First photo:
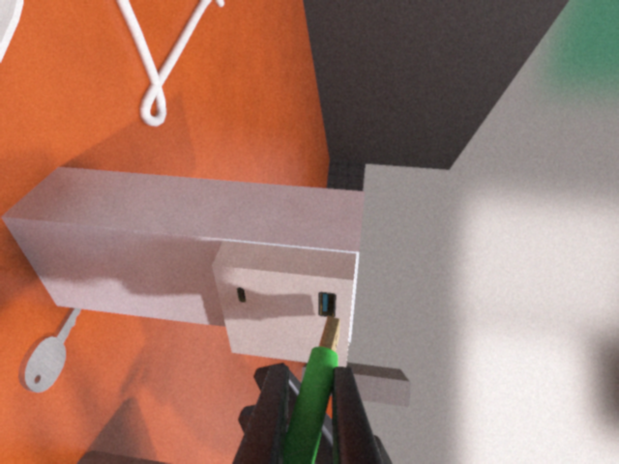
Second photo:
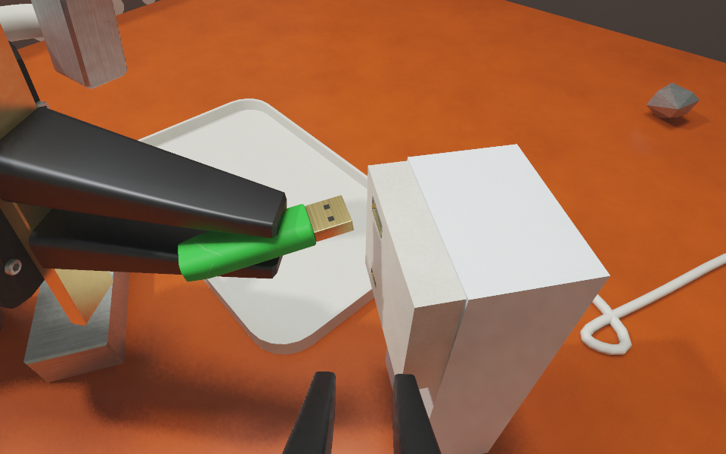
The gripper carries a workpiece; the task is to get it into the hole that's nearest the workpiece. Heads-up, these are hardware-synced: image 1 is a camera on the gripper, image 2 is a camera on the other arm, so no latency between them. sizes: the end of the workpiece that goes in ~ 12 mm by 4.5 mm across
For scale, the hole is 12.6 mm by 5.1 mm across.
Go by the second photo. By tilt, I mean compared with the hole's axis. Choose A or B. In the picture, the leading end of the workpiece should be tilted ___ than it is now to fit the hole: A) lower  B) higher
A
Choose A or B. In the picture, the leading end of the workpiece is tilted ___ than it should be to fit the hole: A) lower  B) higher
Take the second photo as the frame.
B
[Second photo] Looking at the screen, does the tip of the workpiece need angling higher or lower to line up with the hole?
Lower
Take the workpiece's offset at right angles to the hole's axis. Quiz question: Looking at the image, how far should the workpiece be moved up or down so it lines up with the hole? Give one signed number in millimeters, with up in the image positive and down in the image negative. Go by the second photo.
-2.7 mm
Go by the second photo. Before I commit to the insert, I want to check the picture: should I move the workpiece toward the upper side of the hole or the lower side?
Move it toward the lower side in the picture.
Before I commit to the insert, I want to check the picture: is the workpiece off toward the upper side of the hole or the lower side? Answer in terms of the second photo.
It's off toward the upper side in the picture.
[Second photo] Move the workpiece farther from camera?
Yes
